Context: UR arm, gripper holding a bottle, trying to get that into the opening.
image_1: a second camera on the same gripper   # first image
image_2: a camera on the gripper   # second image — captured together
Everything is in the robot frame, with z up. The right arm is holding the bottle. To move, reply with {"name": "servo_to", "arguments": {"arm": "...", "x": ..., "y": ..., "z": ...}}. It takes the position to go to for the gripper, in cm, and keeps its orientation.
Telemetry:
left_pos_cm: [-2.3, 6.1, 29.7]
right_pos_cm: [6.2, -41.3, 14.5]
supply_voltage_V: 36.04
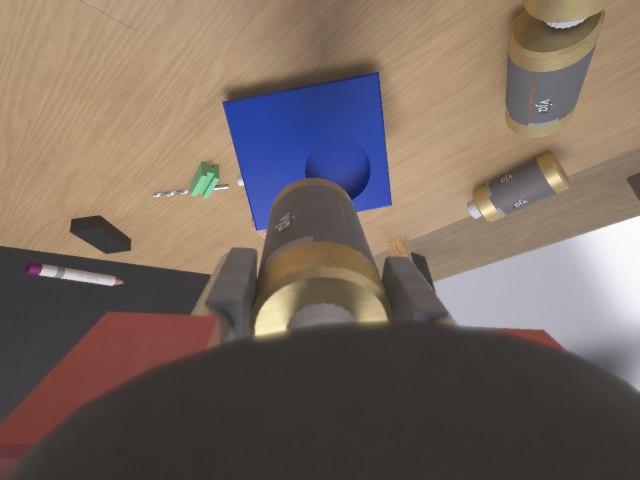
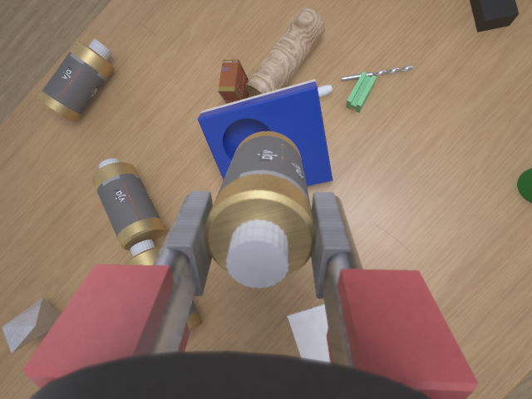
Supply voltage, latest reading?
36.04 V
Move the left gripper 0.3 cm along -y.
{"name": "servo_to", "arguments": {"arm": "left", "x": -2.3, "y": 5.8, "z": 29.7}}
